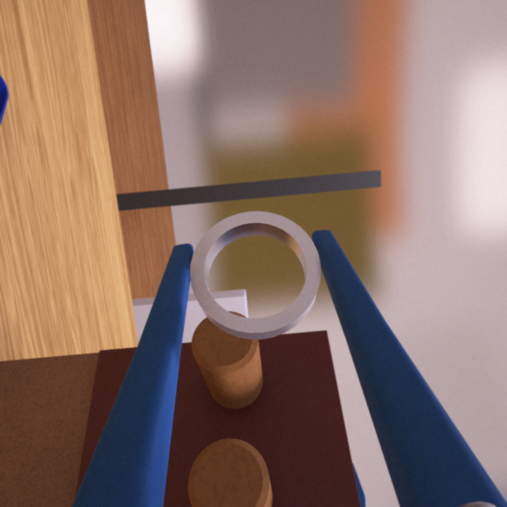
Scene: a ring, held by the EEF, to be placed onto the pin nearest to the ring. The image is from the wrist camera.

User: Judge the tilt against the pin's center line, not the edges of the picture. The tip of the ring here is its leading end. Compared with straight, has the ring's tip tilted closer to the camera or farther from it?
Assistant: Farther from the camera.
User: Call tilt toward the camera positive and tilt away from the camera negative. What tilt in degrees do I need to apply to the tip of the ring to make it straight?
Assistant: +12°
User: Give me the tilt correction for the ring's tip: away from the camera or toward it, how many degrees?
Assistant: Toward the camera, 12°
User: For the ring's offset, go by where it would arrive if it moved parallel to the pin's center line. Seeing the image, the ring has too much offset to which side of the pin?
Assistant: The right
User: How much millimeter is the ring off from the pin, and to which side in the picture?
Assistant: 13.8 mm to the right
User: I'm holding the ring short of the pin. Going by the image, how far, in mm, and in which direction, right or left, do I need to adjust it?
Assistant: 13.8 mm, left
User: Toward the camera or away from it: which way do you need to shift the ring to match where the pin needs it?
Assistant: Away
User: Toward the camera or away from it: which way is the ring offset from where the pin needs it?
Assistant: Toward
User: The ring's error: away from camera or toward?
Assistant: Toward the camera.
